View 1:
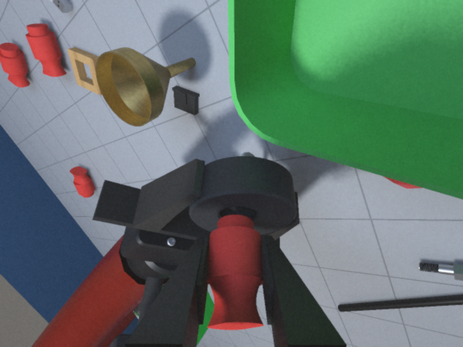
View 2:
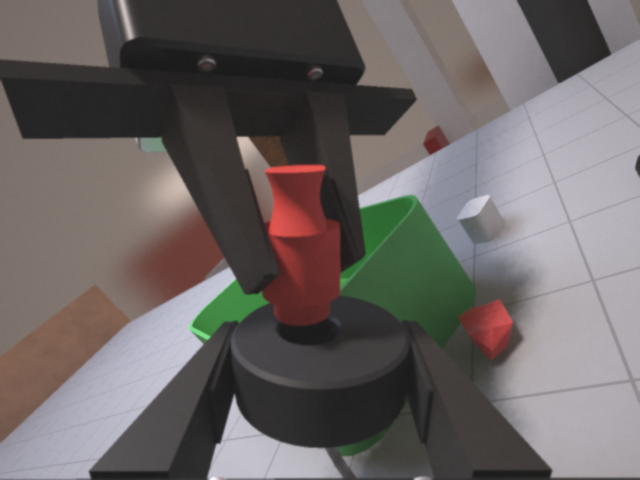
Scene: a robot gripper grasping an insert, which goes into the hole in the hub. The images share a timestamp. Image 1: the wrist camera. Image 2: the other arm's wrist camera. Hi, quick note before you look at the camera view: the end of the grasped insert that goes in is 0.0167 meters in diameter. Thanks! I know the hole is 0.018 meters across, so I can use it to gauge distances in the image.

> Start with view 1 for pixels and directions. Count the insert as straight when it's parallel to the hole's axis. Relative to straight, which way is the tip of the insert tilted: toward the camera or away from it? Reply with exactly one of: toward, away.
away

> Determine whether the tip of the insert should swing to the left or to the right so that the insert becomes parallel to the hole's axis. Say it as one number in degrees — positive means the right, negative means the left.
0

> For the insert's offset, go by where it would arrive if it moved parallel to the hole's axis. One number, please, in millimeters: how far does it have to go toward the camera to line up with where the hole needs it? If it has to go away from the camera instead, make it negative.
-2.0 mm

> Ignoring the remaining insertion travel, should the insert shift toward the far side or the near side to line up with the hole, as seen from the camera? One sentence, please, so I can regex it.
It should shift toward the far side.
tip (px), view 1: (235, 222)
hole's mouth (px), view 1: (238, 215)
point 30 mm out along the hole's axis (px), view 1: (238, 281)
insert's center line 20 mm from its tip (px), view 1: (235, 265)
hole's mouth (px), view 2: (309, 327)
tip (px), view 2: (302, 313)
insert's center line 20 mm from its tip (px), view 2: (299, 248)
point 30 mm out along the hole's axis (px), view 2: (308, 230)
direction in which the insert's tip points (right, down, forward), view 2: [0.03, 0.97, 0.25]
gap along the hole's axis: 4.2 mm
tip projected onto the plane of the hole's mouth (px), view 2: (302, 325)
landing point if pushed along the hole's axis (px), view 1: (235, 214)

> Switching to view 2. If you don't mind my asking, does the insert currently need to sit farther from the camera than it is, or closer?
closer

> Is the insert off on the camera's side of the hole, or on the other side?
the other side
